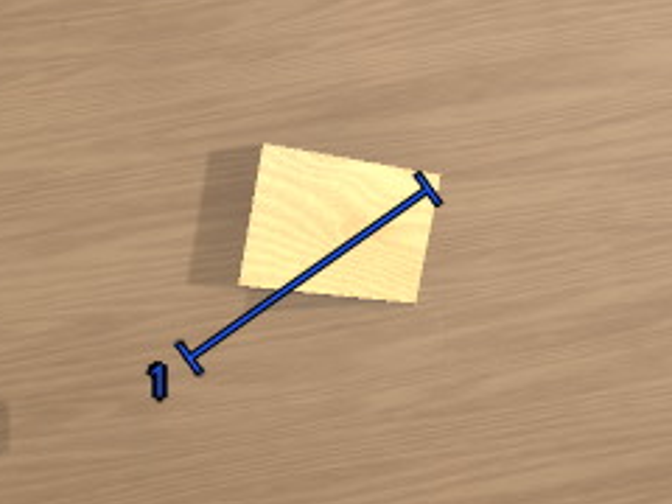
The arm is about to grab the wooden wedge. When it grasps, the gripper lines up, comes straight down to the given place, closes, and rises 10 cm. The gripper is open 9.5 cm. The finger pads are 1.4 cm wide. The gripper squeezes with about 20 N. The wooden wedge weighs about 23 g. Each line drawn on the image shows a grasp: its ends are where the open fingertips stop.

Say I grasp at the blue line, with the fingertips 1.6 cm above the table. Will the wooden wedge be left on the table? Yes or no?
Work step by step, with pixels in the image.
Open fingertips: (189, 358) and (428, 189)
Way in: clear.
The fingers overlap it by 0.8 cm from their tips.
They meet a corner or a slope.
That's too steep for friction to hold.
Answer: Yes
